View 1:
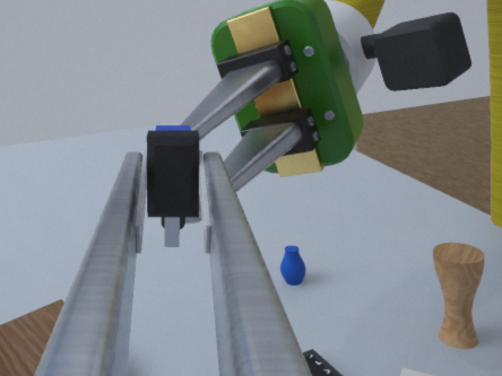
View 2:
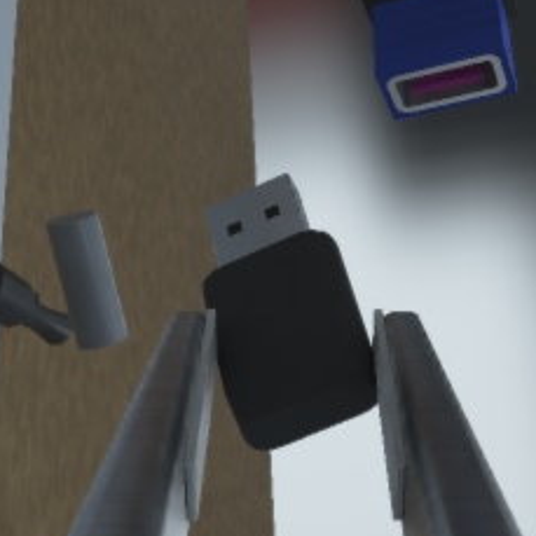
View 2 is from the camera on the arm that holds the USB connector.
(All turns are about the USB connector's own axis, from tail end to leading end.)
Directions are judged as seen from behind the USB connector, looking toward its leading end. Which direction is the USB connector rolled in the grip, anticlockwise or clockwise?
Anticlockwise

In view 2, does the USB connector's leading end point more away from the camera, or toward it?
Away

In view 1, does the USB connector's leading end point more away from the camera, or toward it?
Toward

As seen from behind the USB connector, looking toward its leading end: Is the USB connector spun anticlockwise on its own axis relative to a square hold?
Yes

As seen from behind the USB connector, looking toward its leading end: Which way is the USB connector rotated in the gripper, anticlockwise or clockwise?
Anticlockwise
